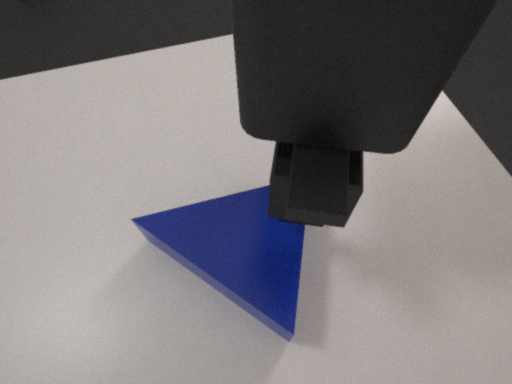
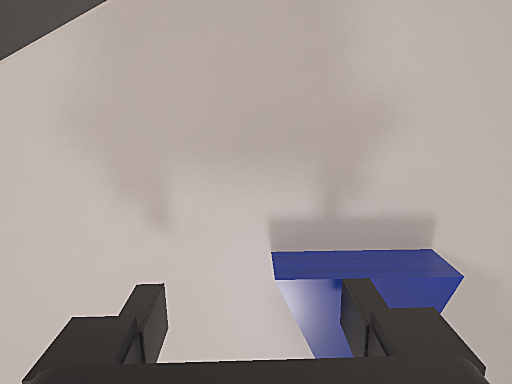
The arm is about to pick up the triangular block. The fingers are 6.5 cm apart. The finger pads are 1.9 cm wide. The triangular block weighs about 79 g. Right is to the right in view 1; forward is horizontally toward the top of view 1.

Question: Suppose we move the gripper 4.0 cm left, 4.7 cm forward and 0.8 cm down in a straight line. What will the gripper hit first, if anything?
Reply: Nothing
